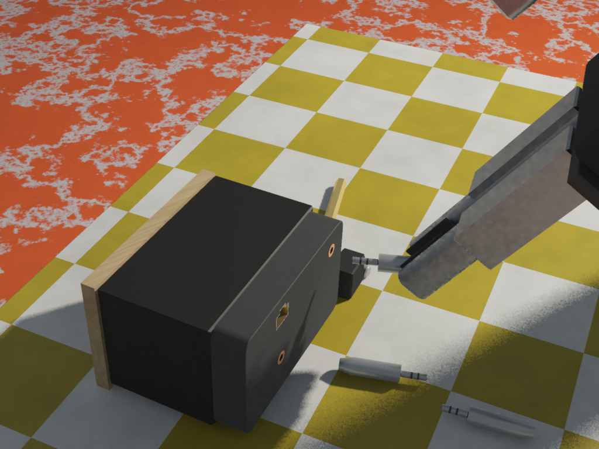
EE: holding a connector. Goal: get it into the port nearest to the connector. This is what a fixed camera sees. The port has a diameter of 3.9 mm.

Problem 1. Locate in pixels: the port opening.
(331, 250)
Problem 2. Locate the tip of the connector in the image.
(351, 260)
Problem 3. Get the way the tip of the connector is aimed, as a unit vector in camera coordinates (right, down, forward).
[-0.99, -0.09, 0.05]
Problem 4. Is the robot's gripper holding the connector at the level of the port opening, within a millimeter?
no
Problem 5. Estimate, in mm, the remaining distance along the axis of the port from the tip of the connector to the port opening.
12 mm
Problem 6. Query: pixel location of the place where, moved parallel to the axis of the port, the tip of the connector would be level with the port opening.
(330, 253)
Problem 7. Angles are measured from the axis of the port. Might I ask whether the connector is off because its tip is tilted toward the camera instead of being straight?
Yes
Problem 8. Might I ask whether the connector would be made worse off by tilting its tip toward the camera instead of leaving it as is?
Yes
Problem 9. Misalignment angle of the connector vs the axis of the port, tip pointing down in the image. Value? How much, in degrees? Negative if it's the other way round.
13
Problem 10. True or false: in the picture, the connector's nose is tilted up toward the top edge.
False
